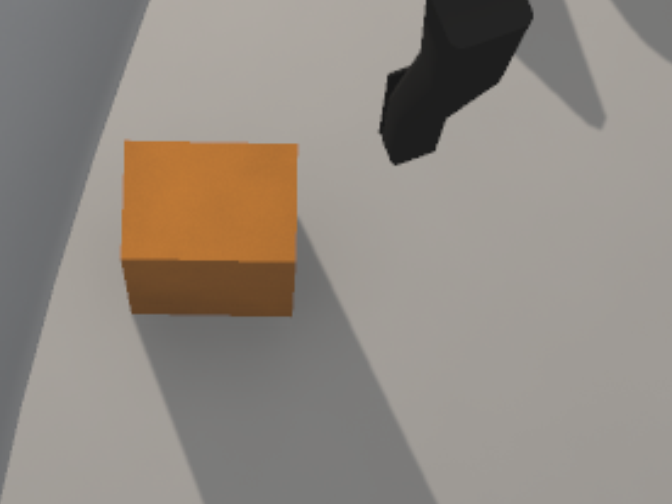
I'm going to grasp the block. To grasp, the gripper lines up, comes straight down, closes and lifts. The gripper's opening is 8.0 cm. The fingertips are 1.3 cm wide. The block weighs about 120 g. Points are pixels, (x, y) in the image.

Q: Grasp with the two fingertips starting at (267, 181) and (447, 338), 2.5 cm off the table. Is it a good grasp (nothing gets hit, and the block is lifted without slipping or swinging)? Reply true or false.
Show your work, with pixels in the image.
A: Way in: a finger hits the block at (263, 143).
Answer: false
